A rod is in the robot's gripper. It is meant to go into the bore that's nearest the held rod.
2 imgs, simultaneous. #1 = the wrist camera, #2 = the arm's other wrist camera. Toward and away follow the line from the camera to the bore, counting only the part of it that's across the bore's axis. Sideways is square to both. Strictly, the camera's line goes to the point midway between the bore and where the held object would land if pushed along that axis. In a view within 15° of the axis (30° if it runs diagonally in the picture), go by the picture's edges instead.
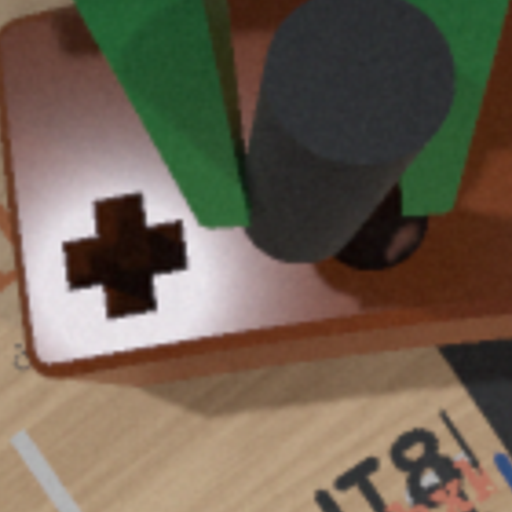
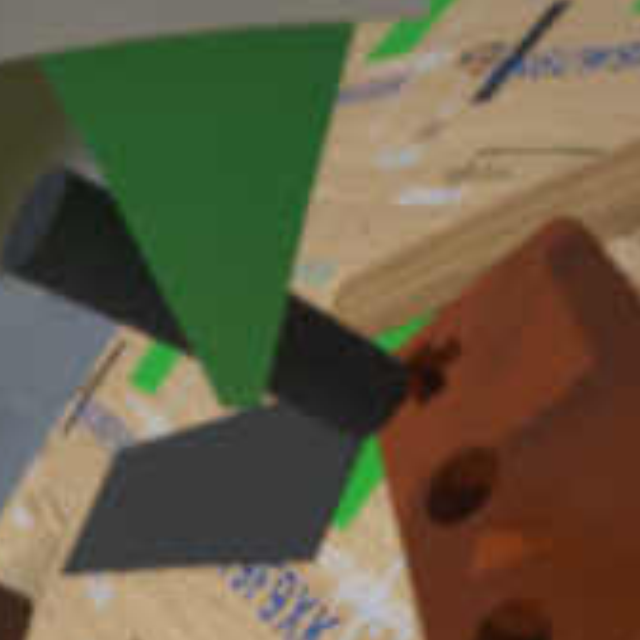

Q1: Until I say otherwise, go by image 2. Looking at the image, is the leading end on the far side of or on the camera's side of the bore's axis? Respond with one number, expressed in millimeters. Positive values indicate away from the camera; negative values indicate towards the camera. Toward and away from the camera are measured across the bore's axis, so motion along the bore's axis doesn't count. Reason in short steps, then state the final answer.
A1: Leading end at (369,396), bore at (461,484)
Gap along the axis ≈ 15.7 mm
Pushed straight in, it lands at (450,459)
Its miss has a component of 24.5 px away from the camera
Scale that way ≈ 4.16 px/mm
Offset = 24.5 / 4.16 = 5.9 mm
Answer: 5.9
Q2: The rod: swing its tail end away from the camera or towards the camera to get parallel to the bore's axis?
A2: Away
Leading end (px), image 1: (299,204)
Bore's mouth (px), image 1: (371,216)
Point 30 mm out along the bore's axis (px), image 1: (344,165)
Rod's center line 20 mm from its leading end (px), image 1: (318,165)
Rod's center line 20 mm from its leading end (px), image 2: (252,329)
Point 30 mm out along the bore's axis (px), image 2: (292,356)
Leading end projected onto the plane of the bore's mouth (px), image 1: (318,227)
